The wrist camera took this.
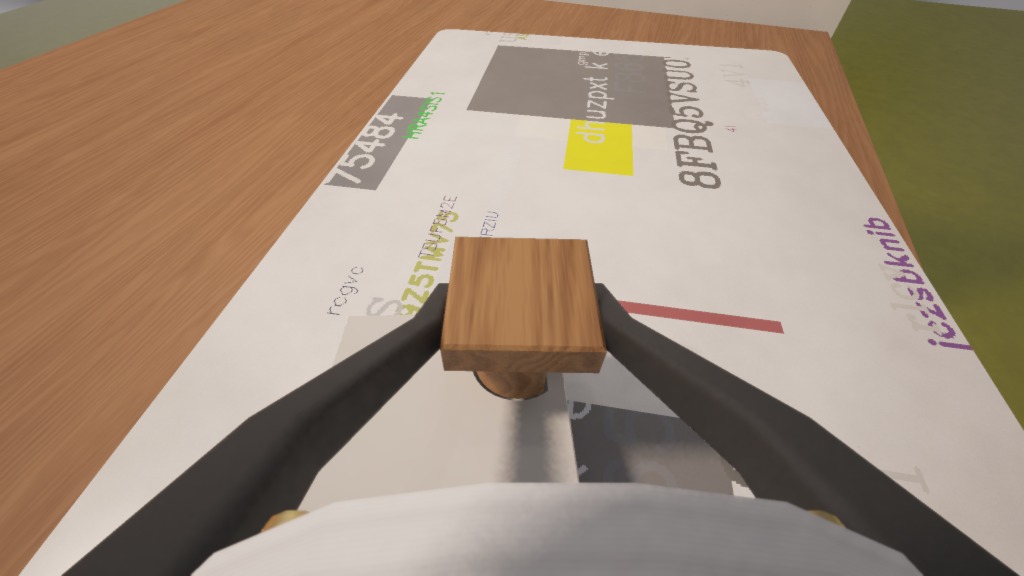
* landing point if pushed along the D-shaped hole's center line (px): (517, 361)

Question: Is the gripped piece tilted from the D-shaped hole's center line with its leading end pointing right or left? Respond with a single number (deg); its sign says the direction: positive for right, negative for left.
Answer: -2

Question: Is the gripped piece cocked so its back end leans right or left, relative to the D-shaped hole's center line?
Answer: right
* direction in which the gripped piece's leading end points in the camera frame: [-0.03, 0.66, 0.75]
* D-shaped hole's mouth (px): (517, 359)

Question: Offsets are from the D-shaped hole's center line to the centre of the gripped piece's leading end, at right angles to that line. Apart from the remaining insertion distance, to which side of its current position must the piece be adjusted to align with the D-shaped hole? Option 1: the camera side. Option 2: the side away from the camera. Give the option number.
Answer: 2

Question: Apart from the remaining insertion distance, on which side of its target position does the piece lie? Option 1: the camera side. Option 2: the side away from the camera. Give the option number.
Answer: 1
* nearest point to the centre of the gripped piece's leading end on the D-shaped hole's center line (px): (517, 357)

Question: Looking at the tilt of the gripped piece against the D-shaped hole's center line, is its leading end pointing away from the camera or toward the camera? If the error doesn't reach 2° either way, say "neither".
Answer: away

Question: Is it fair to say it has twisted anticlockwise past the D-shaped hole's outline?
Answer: No
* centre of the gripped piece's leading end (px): (517, 359)
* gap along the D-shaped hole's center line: 1 mm
